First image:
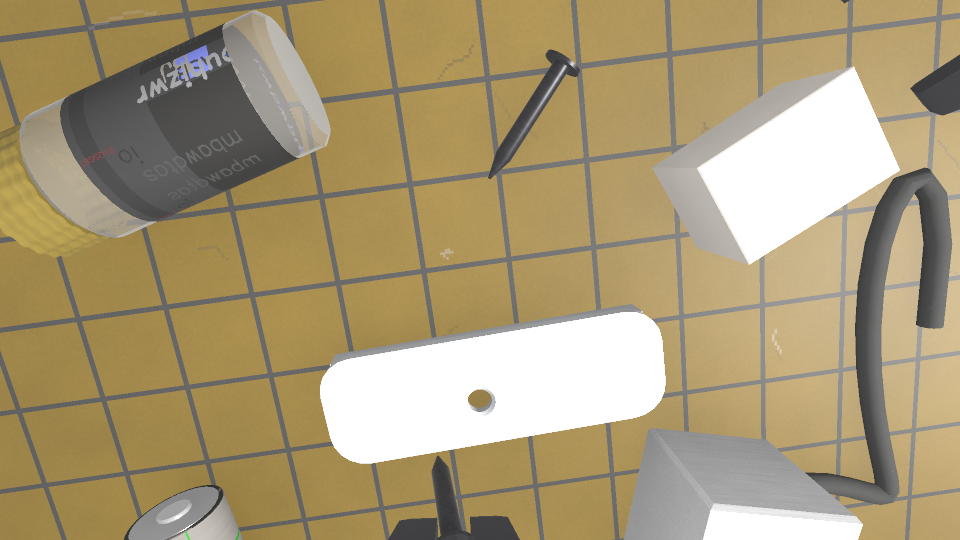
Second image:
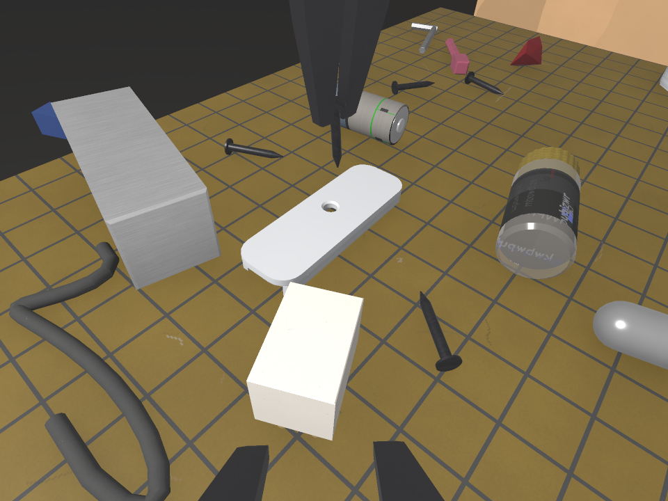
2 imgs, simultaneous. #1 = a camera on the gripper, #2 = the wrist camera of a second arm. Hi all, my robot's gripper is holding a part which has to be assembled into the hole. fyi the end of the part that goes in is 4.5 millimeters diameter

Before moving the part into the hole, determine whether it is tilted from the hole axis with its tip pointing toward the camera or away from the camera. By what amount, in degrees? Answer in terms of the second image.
Away, 4°
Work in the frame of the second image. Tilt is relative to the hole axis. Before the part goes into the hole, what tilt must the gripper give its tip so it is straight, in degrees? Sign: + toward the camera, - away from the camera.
+4°
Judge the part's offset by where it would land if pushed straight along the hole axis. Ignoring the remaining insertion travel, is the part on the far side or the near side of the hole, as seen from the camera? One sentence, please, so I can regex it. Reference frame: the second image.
It is on the far side.
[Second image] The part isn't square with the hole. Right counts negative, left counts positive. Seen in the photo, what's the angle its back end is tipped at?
5°
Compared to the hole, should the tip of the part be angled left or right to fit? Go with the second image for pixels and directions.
Left.
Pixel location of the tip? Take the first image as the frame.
[437, 456]
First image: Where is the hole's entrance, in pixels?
[479, 402]
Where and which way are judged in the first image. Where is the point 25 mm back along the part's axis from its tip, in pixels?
[449, 521]
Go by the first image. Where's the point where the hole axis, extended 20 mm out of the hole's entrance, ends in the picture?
[485, 439]
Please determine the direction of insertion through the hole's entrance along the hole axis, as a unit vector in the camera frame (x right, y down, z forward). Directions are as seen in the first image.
[-0.05, -0.21, 0.98]
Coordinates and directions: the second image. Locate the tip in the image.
[337, 167]
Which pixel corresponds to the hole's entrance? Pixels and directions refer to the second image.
[330, 206]
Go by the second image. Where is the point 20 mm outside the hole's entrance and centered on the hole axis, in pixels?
[331, 172]
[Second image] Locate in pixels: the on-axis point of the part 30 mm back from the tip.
[334, 112]
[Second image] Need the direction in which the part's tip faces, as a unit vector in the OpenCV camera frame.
[0.05, 0.65, 0.75]
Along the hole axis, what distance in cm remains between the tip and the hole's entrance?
1.34 cm
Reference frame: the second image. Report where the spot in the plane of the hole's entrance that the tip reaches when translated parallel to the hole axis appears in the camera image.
[336, 189]
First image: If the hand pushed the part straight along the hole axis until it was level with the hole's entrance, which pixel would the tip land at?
[438, 430]
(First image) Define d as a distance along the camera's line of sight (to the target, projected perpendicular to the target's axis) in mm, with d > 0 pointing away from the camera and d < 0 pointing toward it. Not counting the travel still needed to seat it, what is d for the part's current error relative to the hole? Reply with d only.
7.9
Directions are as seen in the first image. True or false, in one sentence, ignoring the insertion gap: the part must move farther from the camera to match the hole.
False, it must not move farther from the camera.
